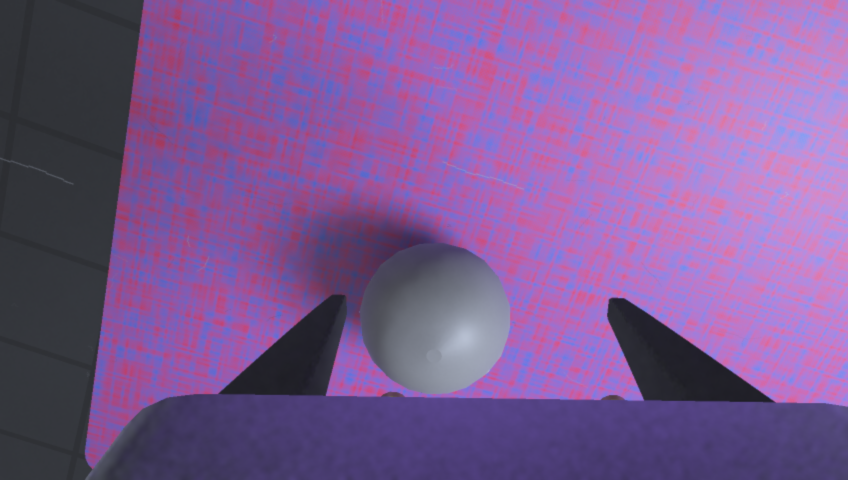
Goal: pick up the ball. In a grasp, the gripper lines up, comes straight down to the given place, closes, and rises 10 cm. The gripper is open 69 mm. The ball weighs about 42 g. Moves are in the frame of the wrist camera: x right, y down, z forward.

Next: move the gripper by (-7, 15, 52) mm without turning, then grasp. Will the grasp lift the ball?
Yes.

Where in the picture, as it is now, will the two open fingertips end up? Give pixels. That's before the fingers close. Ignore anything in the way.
(345, 333) and (544, 336)

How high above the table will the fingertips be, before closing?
27 mm

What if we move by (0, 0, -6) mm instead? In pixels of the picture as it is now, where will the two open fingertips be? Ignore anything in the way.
(343, 306) and (614, 310)

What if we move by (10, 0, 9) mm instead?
(384, 301) and (632, 303)

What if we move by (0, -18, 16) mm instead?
(353, 238) and (592, 240)
